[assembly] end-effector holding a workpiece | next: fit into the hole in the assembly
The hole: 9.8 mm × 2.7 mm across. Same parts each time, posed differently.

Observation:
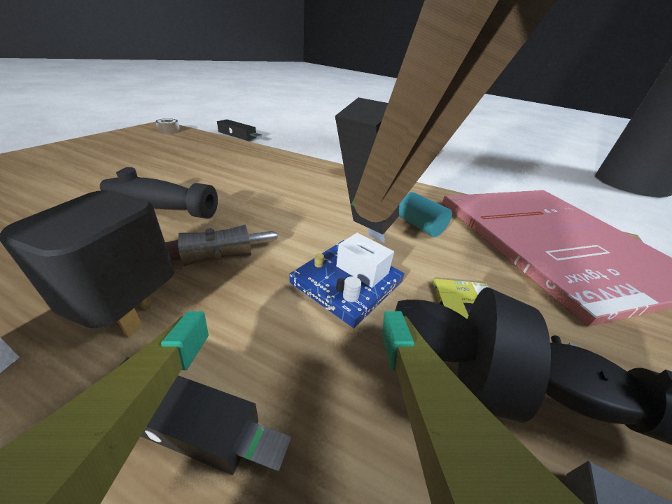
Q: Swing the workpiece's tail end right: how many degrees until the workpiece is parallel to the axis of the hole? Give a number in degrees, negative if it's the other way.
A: 11
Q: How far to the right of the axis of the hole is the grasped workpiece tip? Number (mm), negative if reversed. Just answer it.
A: 4.2
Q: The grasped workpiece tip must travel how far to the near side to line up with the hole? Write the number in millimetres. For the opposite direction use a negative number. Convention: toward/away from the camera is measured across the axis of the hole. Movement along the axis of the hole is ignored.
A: -1.8
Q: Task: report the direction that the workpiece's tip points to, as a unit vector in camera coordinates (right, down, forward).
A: [0.18, 0.61, 0.77]

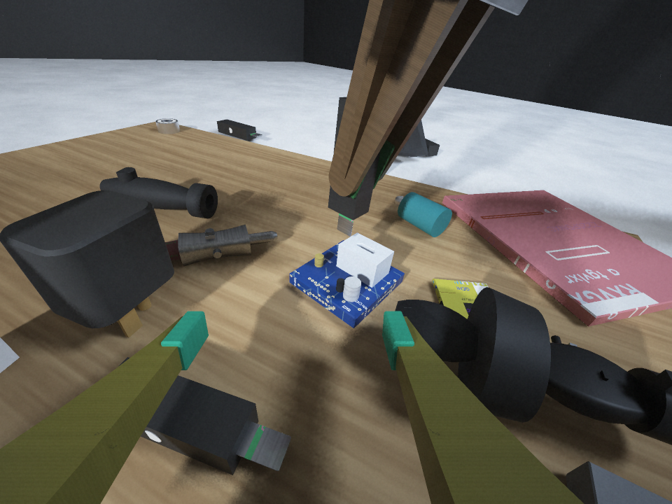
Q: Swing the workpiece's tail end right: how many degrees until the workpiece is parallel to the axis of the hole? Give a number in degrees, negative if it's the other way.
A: -1
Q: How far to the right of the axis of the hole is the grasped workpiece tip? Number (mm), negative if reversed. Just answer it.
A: -11.2
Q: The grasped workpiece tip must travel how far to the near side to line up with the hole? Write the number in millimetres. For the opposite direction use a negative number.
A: 6.6
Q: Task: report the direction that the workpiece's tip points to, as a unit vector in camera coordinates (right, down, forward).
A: [-0.10, 0.80, 0.60]

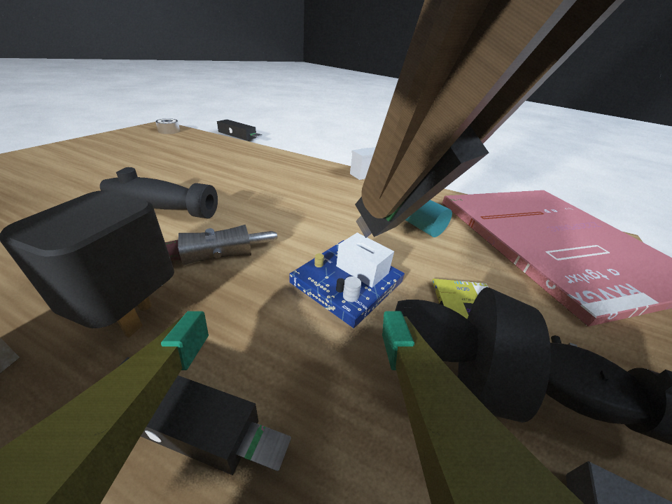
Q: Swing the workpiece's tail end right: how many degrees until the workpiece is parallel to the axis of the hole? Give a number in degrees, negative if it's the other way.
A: -21
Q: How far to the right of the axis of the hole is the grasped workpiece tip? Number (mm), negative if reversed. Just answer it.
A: -3.3
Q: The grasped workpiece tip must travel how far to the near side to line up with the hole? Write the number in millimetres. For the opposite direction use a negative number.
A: -5.6
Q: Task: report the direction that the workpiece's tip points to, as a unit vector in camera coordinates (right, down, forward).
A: [-0.33, 0.34, 0.88]

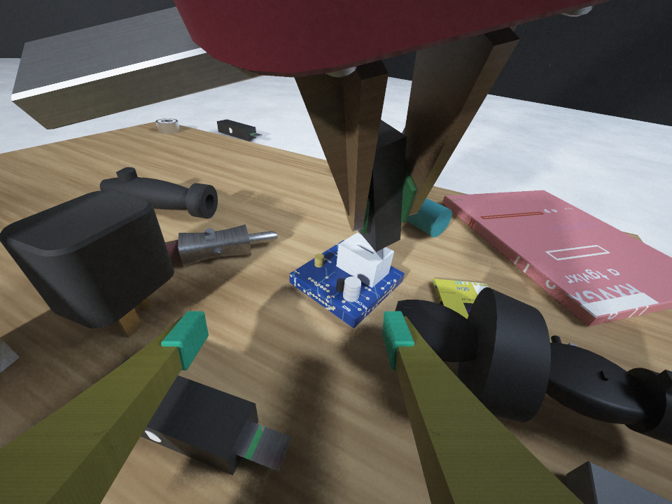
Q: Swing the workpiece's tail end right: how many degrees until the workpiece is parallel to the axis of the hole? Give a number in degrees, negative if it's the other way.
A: 9
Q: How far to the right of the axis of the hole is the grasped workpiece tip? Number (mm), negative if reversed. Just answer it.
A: 6.1
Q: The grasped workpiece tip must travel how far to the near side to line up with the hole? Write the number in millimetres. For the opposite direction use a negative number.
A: -3.7
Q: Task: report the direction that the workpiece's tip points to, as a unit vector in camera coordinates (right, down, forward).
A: [0.14, 0.63, 0.76]

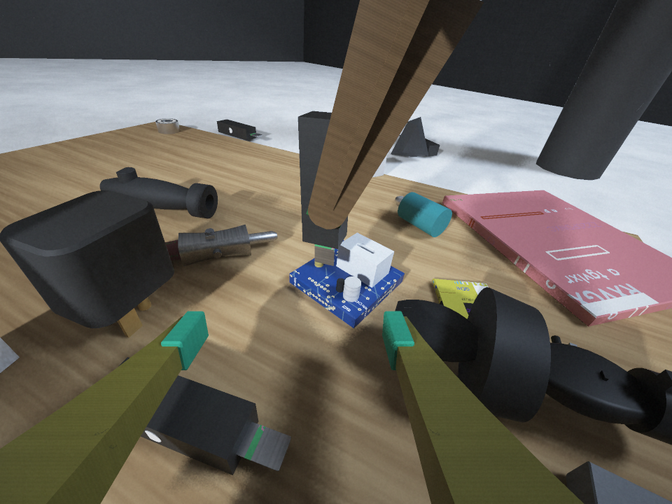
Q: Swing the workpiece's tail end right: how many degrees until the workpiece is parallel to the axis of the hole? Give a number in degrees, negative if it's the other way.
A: 3
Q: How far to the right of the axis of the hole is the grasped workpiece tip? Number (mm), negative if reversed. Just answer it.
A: -17.4
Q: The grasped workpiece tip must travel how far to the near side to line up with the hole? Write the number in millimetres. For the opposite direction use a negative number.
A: -15.6
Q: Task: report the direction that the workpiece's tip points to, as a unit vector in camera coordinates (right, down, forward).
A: [-0.02, 0.82, 0.57]

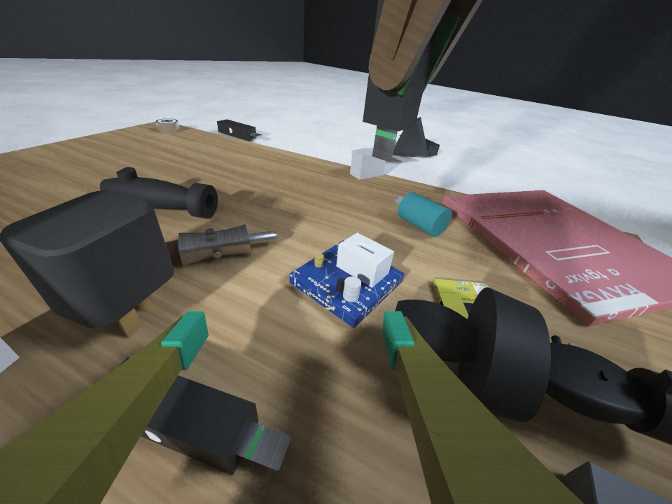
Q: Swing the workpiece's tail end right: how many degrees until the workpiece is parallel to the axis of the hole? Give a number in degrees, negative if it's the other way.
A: 0
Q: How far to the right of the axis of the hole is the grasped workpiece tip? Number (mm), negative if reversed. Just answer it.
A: 0.0
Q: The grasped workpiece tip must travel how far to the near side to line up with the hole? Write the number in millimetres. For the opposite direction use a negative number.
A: 0.0
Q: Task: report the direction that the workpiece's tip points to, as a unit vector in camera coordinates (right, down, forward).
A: [-0.07, 0.80, 0.60]

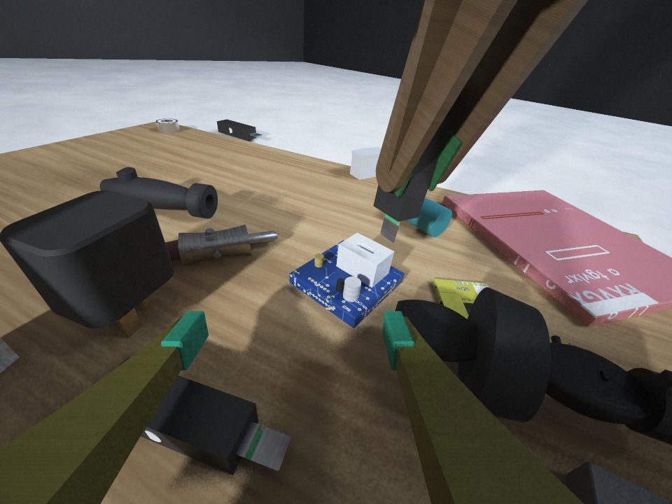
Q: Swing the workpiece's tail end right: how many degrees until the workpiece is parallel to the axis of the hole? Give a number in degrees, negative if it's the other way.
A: -3
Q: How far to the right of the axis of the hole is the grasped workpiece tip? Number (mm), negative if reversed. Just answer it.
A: 8.5
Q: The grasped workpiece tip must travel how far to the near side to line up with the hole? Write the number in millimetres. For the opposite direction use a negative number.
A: -4.0
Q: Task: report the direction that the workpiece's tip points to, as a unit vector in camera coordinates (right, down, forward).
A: [-0.14, 0.83, 0.54]

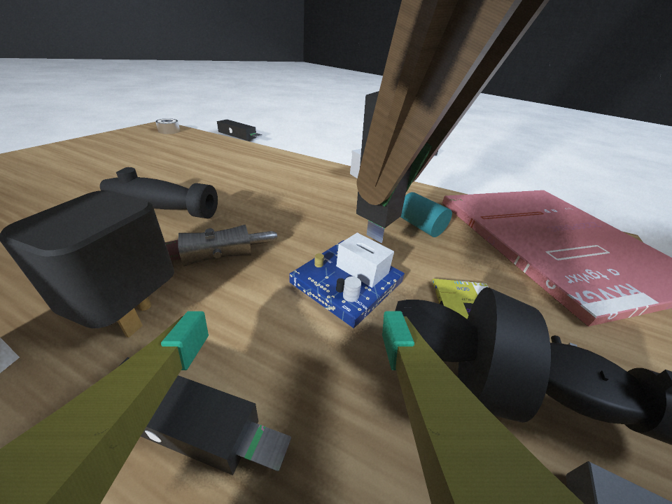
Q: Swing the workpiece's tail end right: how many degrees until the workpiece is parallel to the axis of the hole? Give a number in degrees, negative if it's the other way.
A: 3
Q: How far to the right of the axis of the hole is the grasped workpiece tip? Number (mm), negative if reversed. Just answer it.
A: 3.1
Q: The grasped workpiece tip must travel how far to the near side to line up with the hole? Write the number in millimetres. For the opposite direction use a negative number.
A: -1.5
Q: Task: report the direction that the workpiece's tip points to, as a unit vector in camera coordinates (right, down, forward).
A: [-0.01, 0.75, 0.67]
